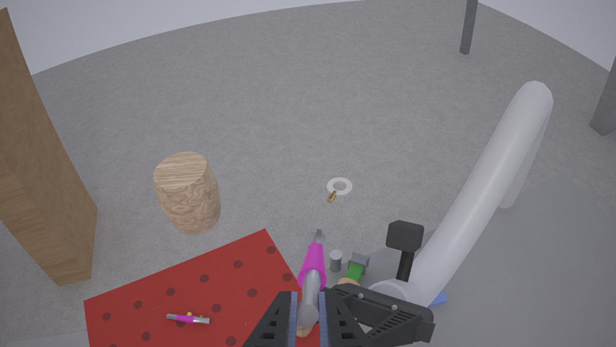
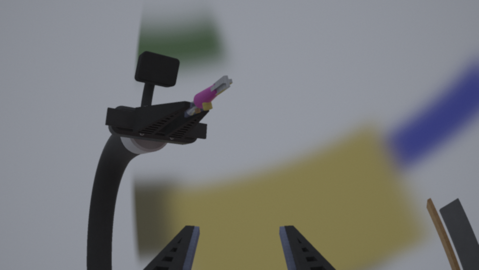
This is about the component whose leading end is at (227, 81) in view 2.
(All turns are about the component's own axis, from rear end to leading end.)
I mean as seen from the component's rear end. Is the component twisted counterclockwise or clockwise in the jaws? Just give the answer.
clockwise
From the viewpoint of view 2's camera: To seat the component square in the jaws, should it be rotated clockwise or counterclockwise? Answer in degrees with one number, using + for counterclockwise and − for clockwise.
-16
